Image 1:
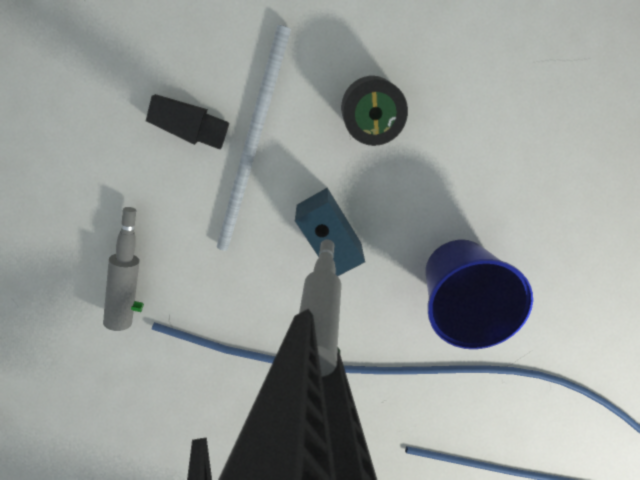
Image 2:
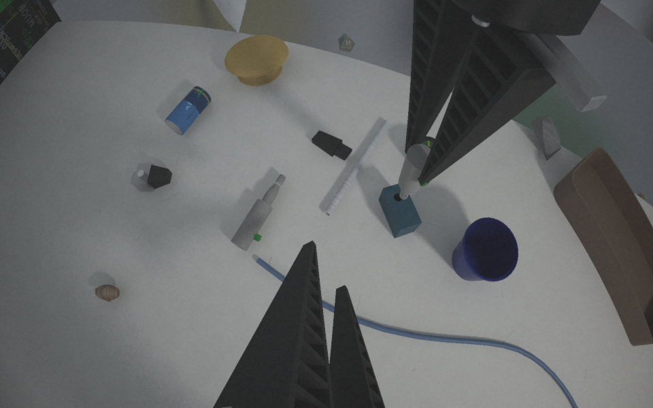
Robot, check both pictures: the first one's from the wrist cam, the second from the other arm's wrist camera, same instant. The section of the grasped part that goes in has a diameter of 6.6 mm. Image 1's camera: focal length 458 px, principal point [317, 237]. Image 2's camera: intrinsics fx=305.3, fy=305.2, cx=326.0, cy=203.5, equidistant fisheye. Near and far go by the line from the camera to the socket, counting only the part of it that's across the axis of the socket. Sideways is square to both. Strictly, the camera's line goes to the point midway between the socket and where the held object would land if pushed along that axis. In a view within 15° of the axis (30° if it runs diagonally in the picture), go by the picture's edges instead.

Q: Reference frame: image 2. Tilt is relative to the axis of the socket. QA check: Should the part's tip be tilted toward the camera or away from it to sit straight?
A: The tip should be tilted 9.5° toward the camera.

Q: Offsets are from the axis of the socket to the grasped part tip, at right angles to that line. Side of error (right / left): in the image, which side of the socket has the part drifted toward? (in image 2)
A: Right

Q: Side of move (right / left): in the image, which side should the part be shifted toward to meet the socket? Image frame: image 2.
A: Left

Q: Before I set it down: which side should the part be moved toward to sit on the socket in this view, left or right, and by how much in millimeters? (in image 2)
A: Left, 3 millimeters

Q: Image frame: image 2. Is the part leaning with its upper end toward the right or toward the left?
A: Its upper end is leaning toward the left.

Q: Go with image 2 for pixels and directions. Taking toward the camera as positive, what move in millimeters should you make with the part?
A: -2 mm
